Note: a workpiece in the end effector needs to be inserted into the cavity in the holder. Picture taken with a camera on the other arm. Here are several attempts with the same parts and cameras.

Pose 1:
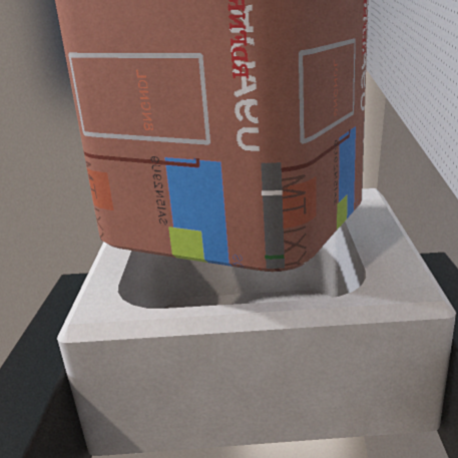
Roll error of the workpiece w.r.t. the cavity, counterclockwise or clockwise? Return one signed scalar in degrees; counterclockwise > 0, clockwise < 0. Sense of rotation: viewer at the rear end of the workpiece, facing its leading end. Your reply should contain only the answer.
-27
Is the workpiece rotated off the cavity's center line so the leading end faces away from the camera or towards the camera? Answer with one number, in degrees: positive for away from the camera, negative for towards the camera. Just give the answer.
-3
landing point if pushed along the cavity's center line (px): [241, 254]
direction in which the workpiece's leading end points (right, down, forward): [0.03, 0.90, 0.43]

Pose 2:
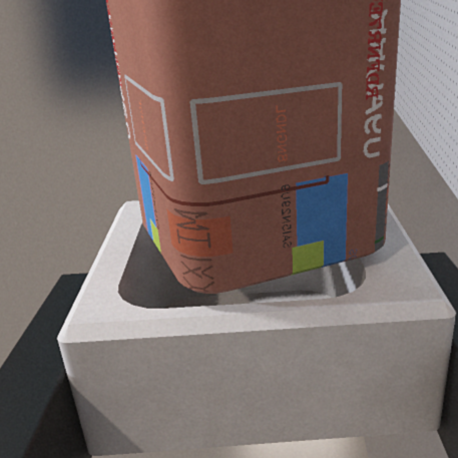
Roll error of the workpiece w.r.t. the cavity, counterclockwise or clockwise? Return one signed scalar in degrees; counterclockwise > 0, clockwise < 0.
21
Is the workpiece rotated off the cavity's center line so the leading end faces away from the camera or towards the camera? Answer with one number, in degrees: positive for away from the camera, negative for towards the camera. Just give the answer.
0
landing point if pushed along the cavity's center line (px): [258, 244]
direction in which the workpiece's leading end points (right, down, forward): [0.03, 0.88, 0.48]

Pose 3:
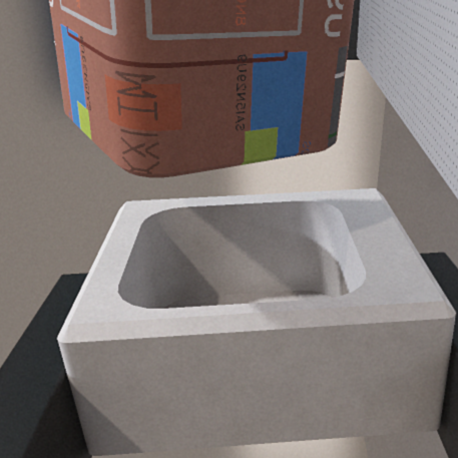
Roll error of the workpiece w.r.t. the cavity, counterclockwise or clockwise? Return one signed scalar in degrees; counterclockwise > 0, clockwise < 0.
29
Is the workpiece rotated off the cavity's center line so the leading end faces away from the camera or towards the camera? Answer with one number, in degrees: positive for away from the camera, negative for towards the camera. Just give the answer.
4
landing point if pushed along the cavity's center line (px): [210, 244]
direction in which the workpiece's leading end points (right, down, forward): [-0.07, 0.85, 0.52]

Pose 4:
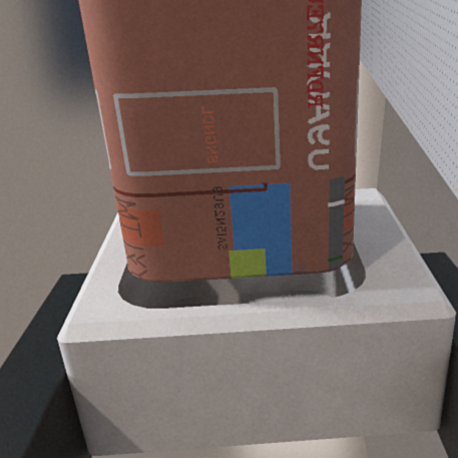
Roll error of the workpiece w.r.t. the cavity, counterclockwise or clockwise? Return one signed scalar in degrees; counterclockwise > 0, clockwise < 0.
0
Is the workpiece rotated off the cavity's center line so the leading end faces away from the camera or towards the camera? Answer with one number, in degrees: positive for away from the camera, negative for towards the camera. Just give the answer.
0
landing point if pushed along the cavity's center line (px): [242, 245]
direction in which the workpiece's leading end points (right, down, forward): [0.03, 0.88, 0.48]

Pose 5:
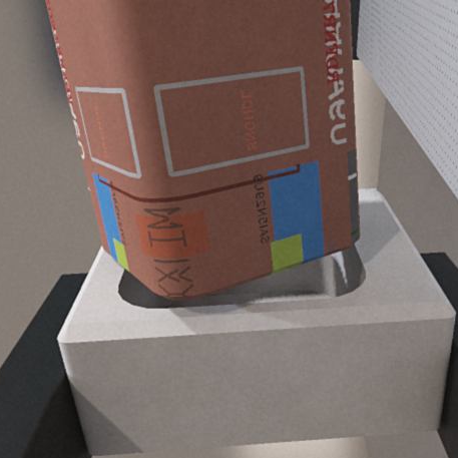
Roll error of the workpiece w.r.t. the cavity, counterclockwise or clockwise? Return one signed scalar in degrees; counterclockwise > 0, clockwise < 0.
29
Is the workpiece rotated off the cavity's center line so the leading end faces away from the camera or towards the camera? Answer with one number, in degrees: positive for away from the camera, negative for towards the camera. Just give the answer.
-7
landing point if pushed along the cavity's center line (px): [228, 257]
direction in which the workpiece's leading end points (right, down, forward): [0.09, 0.92, 0.38]

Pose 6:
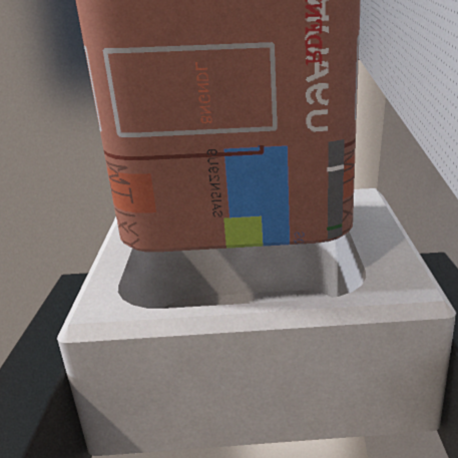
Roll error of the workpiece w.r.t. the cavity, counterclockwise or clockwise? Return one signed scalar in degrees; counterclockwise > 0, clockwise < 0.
0
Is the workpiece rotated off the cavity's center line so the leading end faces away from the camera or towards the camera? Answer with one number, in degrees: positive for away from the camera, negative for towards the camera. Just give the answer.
0
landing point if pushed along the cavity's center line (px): [241, 246]
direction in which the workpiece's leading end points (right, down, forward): [0.03, 0.88, 0.48]

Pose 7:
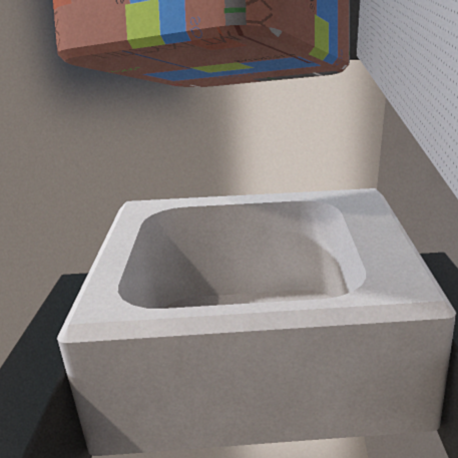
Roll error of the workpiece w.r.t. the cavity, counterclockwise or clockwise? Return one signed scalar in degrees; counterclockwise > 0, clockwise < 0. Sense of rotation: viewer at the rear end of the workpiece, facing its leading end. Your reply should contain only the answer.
-30
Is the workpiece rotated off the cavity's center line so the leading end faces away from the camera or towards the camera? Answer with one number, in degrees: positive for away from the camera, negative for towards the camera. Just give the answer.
-18
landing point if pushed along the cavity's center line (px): [228, 242]
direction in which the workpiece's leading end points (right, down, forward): [0.02, 0.98, 0.18]

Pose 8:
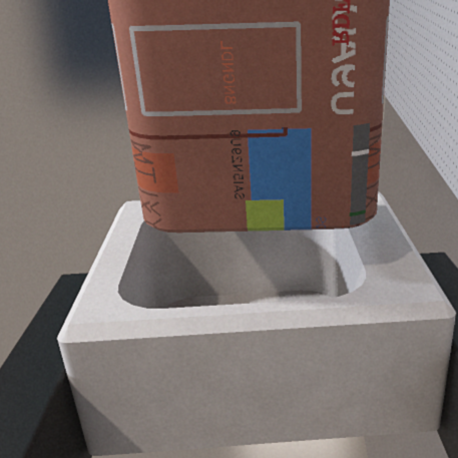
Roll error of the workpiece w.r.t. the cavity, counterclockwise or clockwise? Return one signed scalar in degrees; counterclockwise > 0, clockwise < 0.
-4
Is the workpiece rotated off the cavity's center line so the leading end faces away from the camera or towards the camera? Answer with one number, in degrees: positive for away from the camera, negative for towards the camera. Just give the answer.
1
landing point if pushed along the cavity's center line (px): [265, 243]
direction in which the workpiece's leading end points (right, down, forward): [0.03, 0.87, 0.49]
